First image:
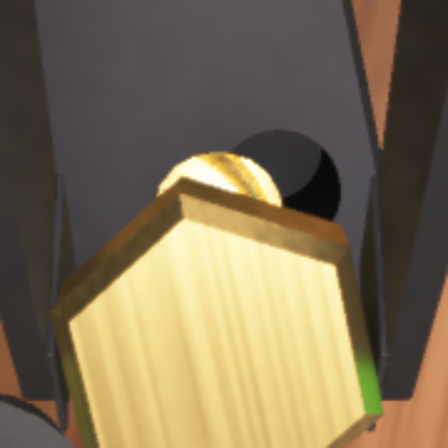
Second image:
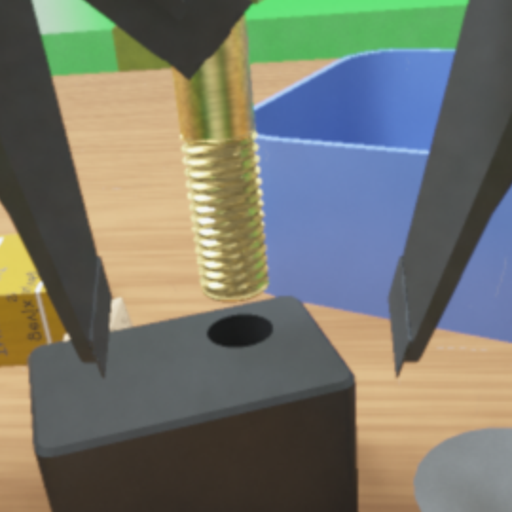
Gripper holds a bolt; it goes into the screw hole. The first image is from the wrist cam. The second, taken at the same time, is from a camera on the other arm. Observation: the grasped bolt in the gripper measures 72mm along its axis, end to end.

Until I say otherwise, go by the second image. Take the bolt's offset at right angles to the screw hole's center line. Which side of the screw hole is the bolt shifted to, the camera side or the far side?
The camera side, 8.0 mm.
